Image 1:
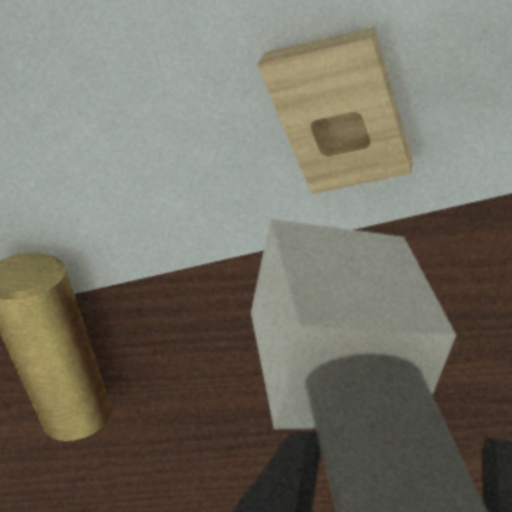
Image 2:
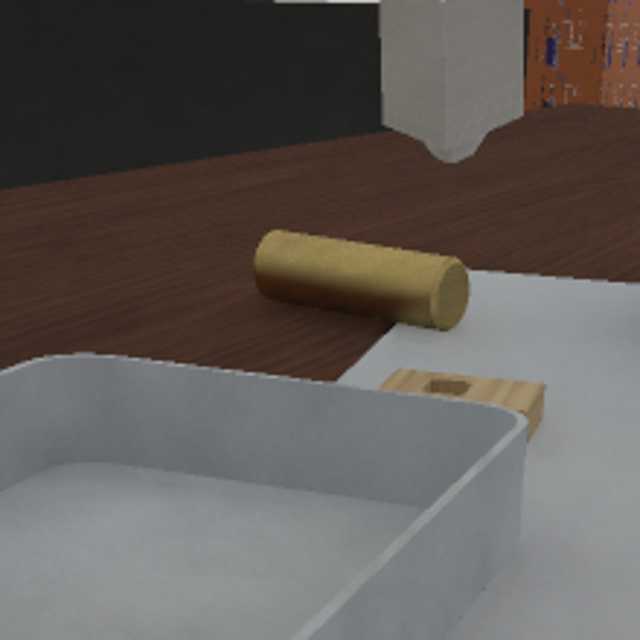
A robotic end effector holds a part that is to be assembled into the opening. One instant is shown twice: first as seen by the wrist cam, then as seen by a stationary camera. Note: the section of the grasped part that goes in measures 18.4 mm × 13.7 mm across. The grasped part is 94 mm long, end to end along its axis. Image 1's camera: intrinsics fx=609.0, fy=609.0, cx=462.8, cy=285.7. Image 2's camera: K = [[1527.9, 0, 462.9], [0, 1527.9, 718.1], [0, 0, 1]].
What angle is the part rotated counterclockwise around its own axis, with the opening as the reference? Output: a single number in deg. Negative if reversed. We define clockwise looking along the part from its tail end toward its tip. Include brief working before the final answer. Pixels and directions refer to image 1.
Across its tip, its midline runs from (300, 250) to (340, 255)
Matched to the opening, that would run from (301, 260) to (339, 245)
So it's rolled about 33° clockwise
=> -33

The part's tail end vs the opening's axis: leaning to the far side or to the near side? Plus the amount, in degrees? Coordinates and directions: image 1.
10° to the near side

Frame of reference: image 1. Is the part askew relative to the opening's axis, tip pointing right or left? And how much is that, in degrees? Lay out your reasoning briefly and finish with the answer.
Tip at (320, 253)
50 mm back along its center line: (365, 378)
If it were straight, that would be at (284, 401)
The difference has a component of 71.5 px right
At about 5.1 px/mm, that's 71.5 / 5.1 = 14.0 mm
Its tail end leans asin(14.0 / 50) = 16° that way, so its tip points left
=> 16° left

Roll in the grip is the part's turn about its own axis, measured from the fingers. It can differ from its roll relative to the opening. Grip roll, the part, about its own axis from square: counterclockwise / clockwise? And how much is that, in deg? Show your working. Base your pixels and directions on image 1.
Across its tip, its midline runs from (300, 250) to (340, 255)
Square in the fingers, that would run from (300, 255) to (340, 251)
So it's rolled about 14° clockwise
=> 14° clockwise
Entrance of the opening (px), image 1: (340, 134)
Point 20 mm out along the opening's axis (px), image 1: (333, 161)
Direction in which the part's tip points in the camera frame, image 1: [-0.36, -0.54, 0.76]
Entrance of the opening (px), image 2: (447, 386)
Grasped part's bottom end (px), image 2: (454, 154)
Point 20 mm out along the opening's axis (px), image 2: (450, 323)
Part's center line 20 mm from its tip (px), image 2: (453, 87)
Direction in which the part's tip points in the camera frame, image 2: [0.01, 0.71, 0.70]
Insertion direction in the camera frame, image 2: [-0.06, 0.90, 0.43]
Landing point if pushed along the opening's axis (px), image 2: (442, 388)
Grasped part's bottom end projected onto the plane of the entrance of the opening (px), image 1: (349, 135)
